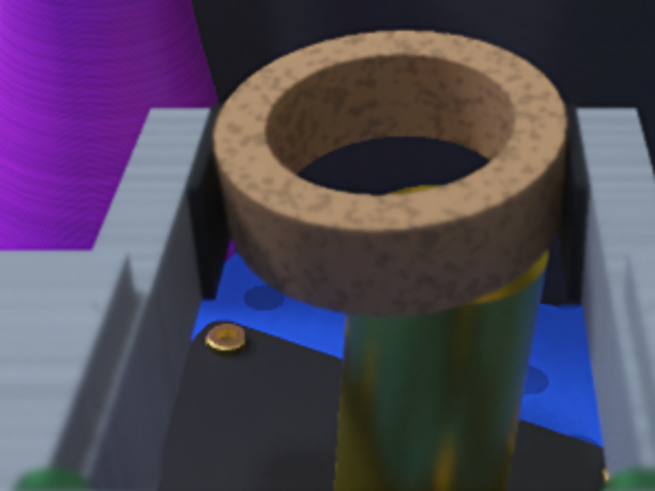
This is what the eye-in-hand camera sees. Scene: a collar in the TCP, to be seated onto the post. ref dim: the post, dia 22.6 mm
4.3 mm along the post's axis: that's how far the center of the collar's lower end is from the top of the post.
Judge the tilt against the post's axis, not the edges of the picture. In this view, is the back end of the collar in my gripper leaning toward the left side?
Yes

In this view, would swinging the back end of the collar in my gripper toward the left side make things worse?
Yes

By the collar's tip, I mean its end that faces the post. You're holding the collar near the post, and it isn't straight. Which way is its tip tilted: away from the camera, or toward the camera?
away

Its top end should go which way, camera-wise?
Away from the camera.

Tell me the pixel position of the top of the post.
(449,240)

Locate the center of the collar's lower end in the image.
(396,204)

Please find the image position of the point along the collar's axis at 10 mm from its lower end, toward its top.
(391,130)

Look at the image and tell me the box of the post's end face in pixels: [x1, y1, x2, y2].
[350, 186, 547, 303]

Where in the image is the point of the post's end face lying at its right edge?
(548,250)

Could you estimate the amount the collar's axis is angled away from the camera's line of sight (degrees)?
52°

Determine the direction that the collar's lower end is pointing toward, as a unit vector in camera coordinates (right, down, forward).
[0.03, 0.79, 0.61]

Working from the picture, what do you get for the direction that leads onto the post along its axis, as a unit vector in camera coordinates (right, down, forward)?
[-0.10, 0.83, 0.55]

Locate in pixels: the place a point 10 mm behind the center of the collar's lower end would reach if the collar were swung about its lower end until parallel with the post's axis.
(403,127)

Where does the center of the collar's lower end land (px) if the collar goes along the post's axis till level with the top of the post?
(393,235)
